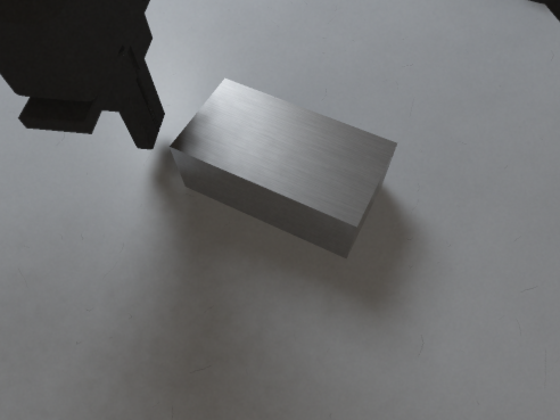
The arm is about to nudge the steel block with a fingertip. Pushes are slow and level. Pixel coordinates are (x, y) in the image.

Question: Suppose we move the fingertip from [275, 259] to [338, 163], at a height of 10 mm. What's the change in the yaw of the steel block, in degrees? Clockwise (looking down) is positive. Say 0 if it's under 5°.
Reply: -55
